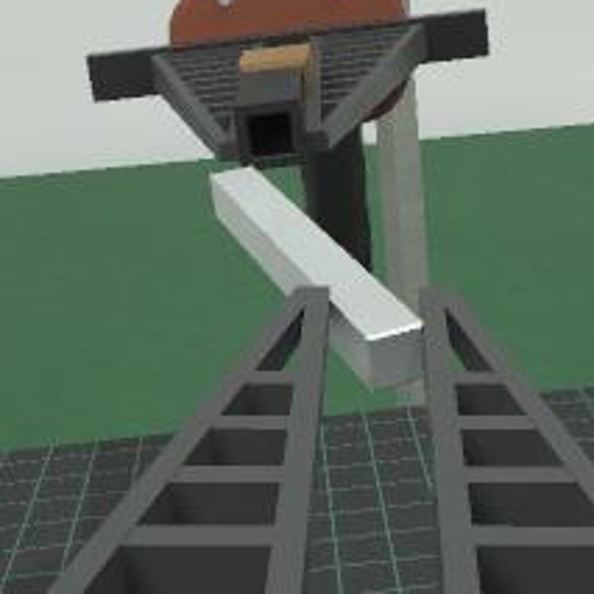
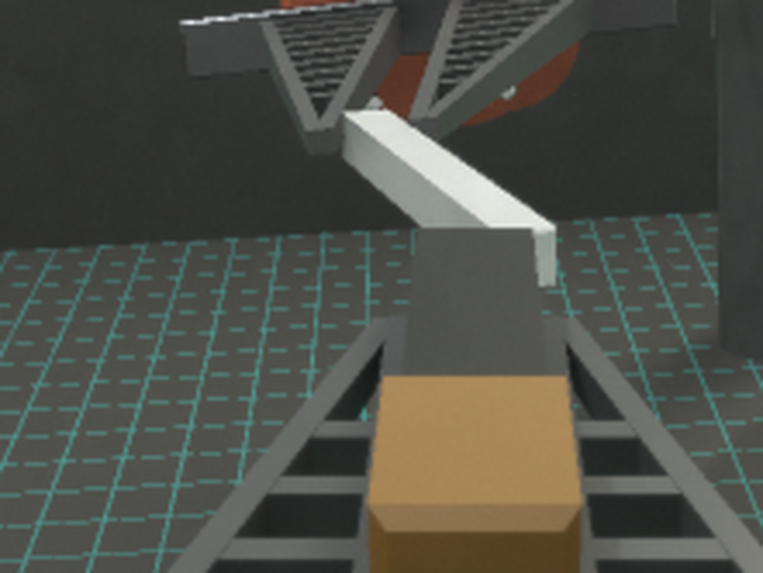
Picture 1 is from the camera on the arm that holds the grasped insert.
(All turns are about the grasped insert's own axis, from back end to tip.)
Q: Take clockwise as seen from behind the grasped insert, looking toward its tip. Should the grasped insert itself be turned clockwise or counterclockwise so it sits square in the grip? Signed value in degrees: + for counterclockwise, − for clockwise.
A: -6.9

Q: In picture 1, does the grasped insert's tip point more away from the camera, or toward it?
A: Away

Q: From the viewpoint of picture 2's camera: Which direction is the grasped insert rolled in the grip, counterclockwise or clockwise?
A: Clockwise
